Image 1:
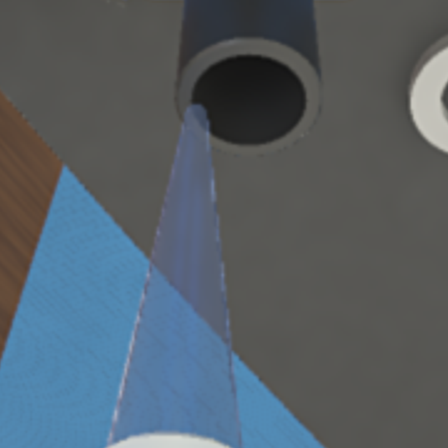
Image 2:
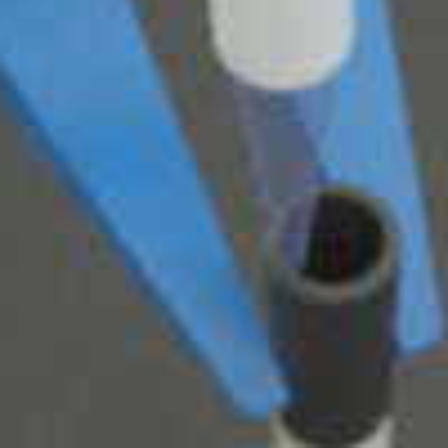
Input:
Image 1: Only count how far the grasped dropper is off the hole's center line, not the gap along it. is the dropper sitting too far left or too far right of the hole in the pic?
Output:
too far left

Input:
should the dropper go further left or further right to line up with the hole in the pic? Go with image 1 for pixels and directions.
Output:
further right

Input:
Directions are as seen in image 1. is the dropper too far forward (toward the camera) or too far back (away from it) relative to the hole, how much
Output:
too far back, 1.7 mm
